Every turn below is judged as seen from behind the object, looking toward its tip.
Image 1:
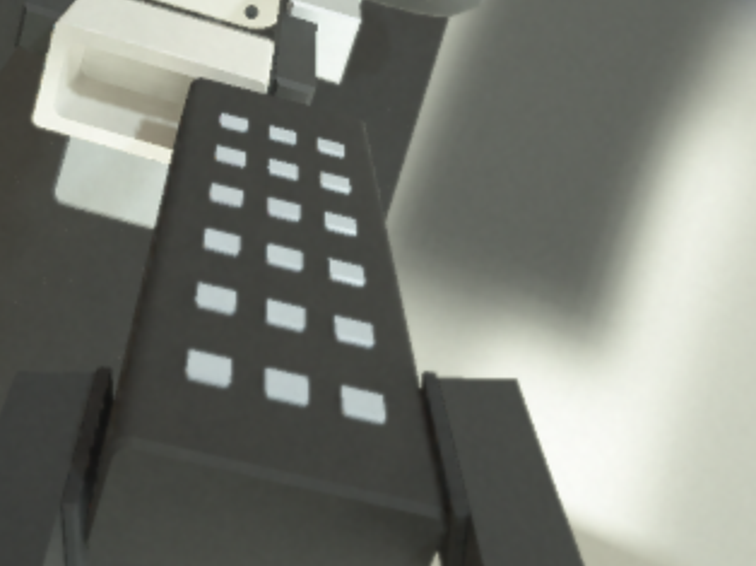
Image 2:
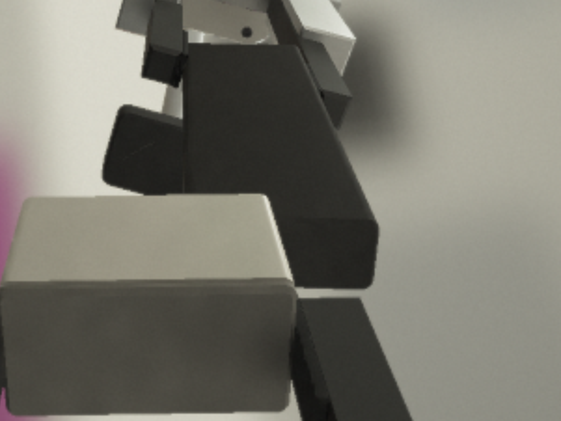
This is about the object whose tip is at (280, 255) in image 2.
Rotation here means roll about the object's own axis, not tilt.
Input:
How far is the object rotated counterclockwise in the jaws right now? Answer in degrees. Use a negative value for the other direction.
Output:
-15
